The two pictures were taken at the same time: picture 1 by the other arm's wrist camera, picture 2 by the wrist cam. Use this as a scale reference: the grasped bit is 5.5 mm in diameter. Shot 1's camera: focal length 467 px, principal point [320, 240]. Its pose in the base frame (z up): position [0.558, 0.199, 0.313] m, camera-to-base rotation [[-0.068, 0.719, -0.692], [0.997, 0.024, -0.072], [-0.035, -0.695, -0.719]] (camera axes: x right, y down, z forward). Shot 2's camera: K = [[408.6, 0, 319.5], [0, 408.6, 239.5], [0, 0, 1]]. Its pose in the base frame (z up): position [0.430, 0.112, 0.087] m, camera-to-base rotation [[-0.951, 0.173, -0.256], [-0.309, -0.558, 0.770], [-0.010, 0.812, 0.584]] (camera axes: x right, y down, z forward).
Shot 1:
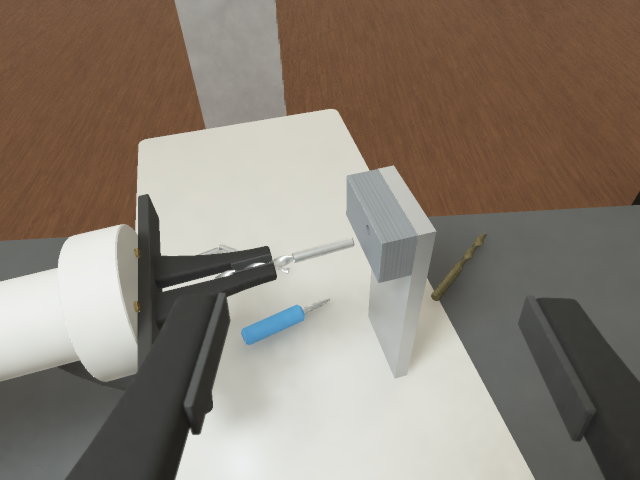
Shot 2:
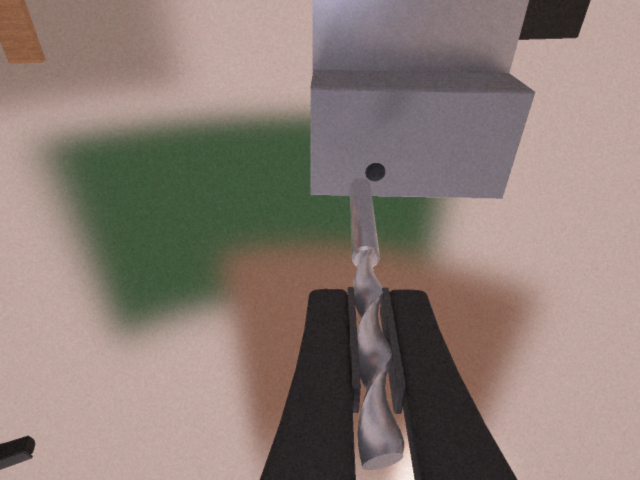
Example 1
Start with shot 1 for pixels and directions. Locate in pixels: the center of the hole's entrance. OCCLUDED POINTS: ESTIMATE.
[368, 230]
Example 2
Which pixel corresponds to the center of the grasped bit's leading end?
[353, 241]
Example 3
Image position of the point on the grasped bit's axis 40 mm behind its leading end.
[278, 262]
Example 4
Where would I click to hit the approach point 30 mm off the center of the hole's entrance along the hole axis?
[313, 242]
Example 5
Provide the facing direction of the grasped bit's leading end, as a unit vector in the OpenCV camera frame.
[0.95, -0.26, 0.15]
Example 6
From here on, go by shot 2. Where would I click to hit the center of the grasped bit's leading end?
[359, 186]
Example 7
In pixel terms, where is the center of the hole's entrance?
[375, 172]
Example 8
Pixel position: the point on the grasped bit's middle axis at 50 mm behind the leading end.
[371, 324]
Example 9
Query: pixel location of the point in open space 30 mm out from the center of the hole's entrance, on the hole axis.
[386, 232]
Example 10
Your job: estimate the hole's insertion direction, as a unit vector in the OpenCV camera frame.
[0.03, -0.58, 0.81]
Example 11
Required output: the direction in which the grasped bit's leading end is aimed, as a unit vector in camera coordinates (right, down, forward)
[0.05, -0.55, 0.84]
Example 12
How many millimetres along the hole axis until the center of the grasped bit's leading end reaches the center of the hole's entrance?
10.1 mm
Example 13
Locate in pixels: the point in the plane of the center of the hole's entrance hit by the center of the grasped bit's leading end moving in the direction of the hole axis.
[358, 169]
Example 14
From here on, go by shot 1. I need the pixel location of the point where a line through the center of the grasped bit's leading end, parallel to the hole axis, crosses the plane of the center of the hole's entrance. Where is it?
[371, 237]
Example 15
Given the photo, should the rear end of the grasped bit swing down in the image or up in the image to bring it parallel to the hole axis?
Up
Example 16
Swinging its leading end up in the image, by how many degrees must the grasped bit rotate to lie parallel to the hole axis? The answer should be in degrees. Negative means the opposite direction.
-3
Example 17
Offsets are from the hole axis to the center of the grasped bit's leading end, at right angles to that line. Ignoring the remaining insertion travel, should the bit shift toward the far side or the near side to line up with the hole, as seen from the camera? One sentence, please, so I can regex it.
It should shift toward the far side.
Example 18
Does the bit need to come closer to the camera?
No.
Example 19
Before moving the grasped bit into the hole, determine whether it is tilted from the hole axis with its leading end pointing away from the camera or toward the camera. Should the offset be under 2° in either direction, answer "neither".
neither
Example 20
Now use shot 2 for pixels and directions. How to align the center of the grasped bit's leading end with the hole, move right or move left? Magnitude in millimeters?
Right, 4.7 mm
